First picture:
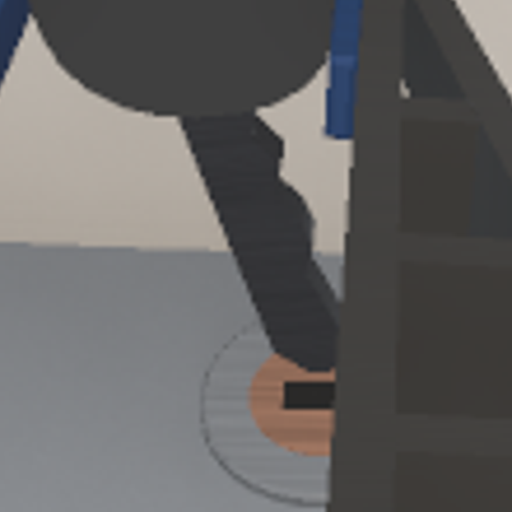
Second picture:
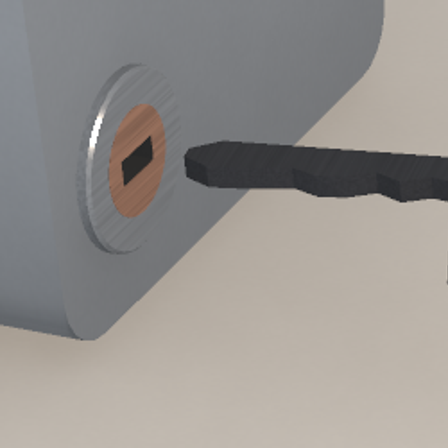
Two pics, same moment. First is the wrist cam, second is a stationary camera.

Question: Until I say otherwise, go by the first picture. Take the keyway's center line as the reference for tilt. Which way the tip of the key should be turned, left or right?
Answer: It should be turned to the left.
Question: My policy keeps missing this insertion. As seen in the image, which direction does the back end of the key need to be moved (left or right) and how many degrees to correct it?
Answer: Right, 9.7 degrees
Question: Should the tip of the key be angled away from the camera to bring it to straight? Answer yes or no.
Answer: yes
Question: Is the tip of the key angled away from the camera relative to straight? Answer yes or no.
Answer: no
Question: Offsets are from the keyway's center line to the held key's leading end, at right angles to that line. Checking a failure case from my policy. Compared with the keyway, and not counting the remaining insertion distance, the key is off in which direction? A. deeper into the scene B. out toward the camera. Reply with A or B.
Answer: B
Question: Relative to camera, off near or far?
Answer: Near
